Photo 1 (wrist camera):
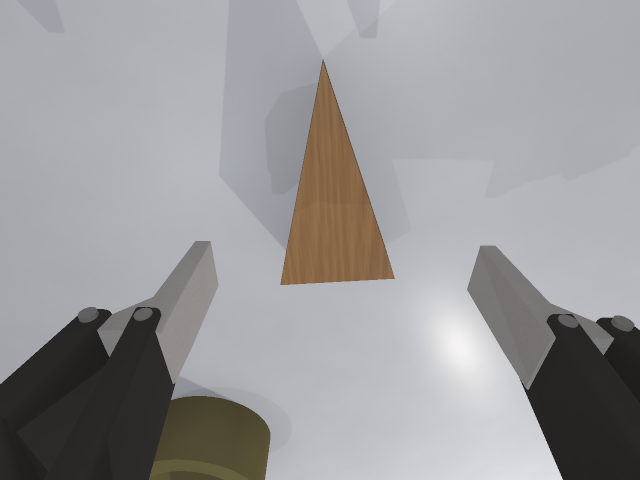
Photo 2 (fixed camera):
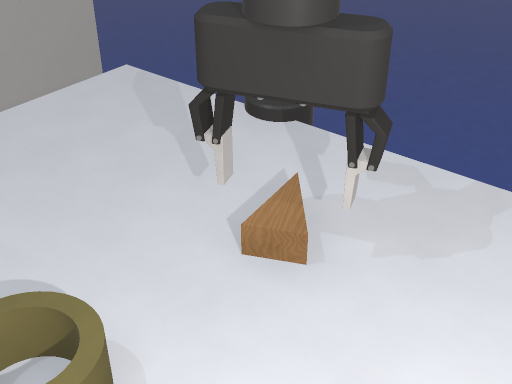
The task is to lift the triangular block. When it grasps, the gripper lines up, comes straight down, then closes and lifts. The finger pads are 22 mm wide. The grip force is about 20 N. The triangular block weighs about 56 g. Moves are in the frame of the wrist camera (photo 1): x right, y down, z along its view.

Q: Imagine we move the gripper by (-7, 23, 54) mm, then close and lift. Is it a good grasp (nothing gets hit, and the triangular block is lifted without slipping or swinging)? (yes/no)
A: no
